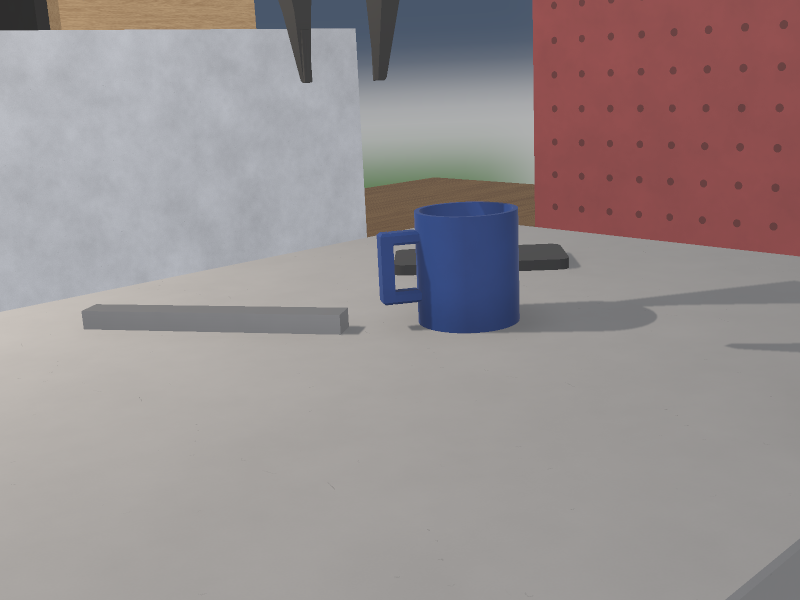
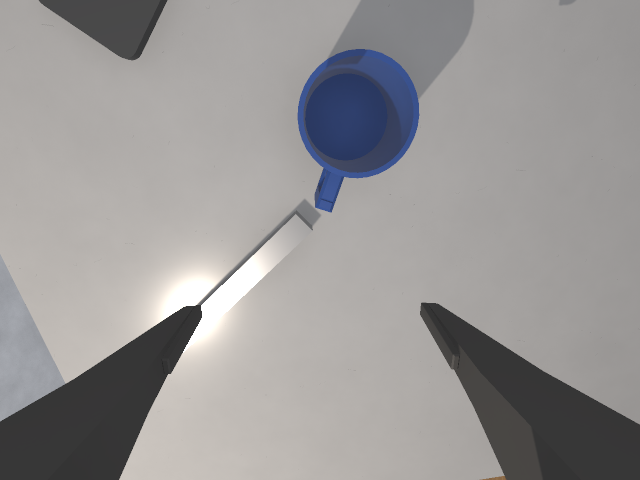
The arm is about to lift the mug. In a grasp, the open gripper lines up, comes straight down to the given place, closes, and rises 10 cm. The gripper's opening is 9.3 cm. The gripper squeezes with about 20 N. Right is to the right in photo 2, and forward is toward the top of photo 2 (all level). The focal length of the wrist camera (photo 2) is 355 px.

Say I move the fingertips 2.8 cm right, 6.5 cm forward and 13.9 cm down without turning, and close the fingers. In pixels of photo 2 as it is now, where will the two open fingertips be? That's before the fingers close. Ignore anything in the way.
(285, 138) and (410, 138)

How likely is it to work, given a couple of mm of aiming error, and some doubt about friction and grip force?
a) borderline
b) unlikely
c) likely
c

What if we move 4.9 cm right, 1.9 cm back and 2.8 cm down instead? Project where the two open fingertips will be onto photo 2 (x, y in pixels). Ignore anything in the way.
(317, 315) and (495, 313)

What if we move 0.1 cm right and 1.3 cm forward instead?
(202, 283) and (425, 281)

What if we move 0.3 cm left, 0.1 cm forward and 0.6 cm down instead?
(199, 302) and (409, 300)

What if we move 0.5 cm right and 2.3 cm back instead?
(218, 356) and (426, 352)

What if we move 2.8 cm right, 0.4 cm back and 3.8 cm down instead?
(277, 280) and (450, 279)

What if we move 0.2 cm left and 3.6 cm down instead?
(218, 276) and (396, 274)

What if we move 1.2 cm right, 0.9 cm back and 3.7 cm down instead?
(246, 290) and (420, 288)

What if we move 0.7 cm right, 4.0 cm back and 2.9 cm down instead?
(238, 350) and (410, 347)
